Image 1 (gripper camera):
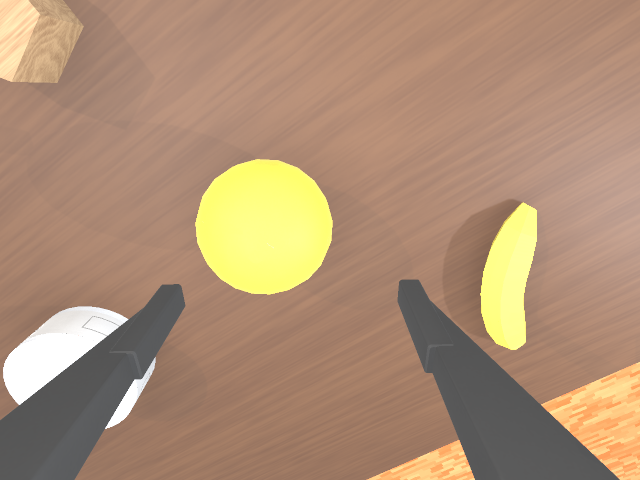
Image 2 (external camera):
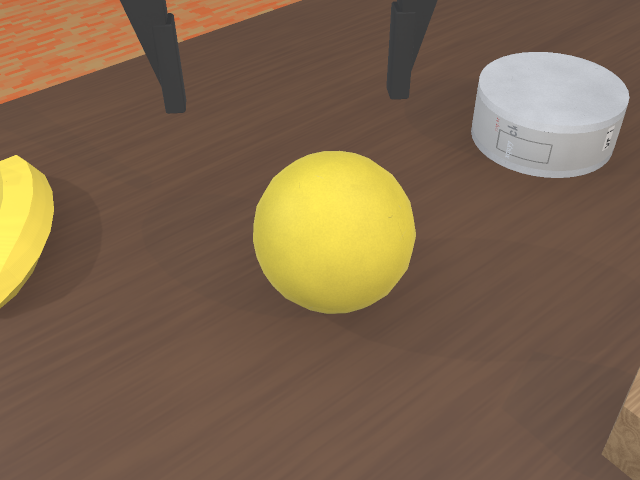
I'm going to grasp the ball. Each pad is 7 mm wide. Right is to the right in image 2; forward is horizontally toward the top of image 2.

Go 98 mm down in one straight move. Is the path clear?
No
